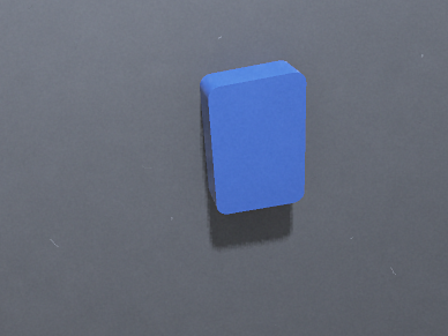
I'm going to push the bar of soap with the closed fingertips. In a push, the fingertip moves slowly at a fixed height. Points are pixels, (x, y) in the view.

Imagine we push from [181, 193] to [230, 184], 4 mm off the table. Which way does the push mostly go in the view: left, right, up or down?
right

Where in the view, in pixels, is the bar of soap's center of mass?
[252, 140]

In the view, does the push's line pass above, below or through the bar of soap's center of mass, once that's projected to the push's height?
Below it

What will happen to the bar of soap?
It slides, and turns counterclockwise by about 20° (seen from above).
